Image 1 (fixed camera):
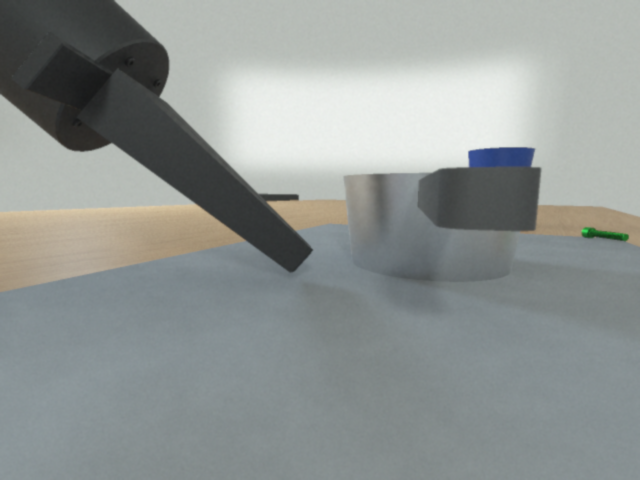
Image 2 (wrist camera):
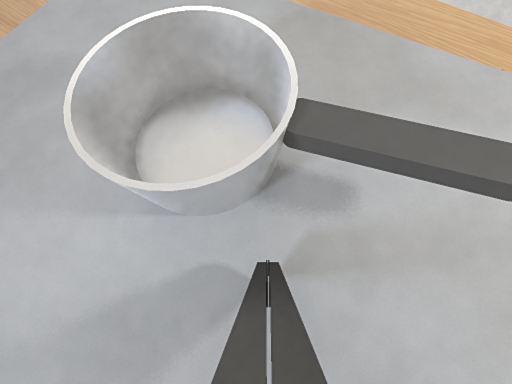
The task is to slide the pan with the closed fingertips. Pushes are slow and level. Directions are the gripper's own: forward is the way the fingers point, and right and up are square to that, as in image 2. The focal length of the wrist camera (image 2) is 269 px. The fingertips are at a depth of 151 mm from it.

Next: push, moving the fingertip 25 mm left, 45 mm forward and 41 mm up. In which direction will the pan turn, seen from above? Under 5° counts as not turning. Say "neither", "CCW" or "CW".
neither
